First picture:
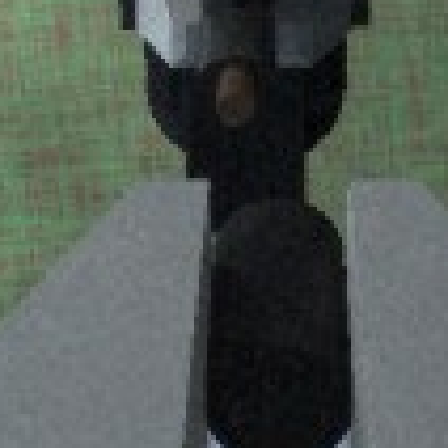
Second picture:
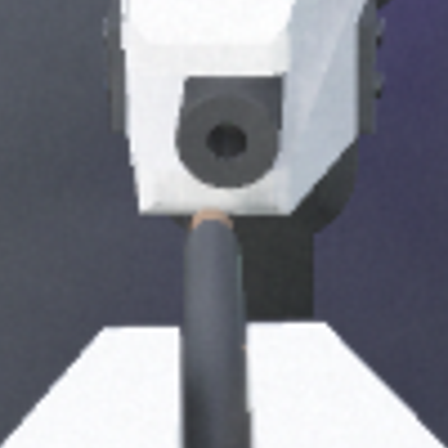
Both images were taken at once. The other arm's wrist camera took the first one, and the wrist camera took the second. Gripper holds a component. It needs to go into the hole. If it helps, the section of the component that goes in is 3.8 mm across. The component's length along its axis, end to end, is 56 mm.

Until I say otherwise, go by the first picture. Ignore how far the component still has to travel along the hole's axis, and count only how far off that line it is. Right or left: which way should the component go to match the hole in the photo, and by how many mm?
Right, 4 mm
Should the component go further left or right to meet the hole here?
right
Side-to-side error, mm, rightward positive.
-4 mm
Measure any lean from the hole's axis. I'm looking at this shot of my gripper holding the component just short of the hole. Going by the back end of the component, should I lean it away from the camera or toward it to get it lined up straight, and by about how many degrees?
Toward the camera, 4°
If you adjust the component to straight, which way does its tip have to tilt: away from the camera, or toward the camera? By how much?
Away from the camera, 4 degrees
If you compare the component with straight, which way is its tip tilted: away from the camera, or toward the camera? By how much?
Toward the camera, 4 degrees
